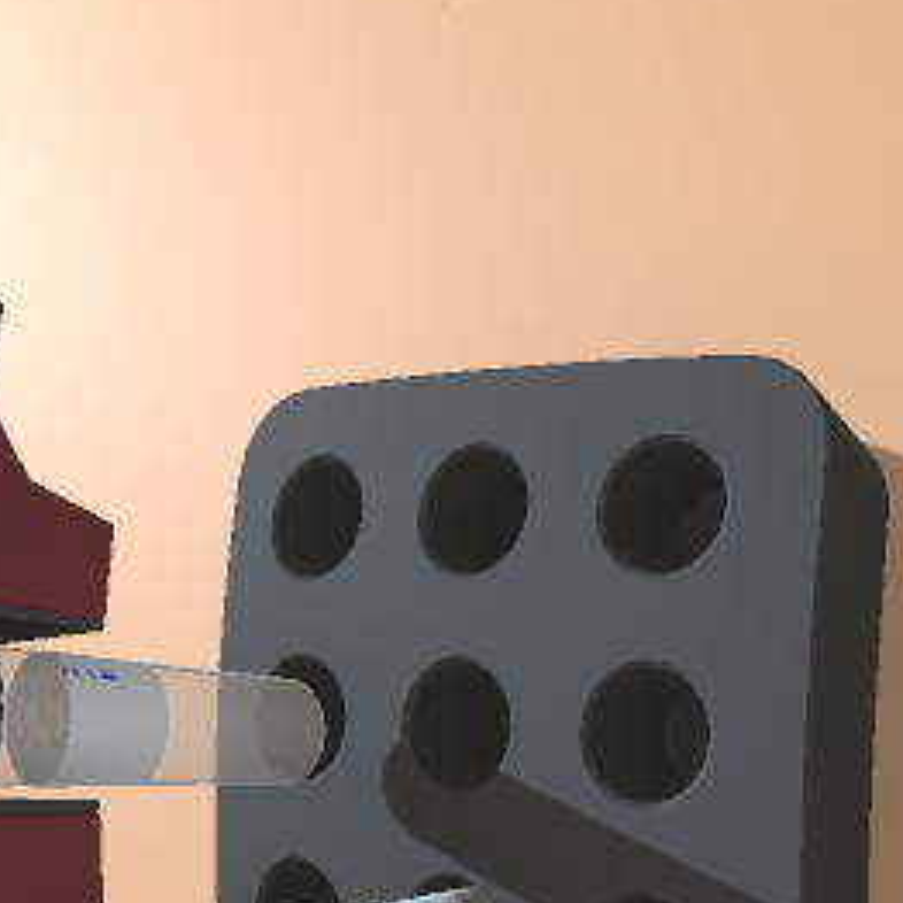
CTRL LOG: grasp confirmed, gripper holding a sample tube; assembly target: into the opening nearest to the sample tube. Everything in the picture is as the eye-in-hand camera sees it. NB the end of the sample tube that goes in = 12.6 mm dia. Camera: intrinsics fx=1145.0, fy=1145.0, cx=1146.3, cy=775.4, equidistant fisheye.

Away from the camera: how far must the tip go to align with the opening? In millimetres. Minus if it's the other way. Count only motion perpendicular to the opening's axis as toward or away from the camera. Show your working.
Tip at [292, 731], opening at [299, 719]
Gap along the axis ≈ 7.9 mm
Pushed straight in, it lands at [331, 732]
Its miss has a component of 32.0 px closer to the camera
Scale that way ≈ 5.49 px/mm
Offset = 32.0 / 5.49 = 5.8 mm
=> 5.8
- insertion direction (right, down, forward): [-0.02, -0.02, 1.00]
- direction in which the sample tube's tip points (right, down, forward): [0.00, 0.00, 1.00]
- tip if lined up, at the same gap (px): [261, 718]
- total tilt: 2 deg
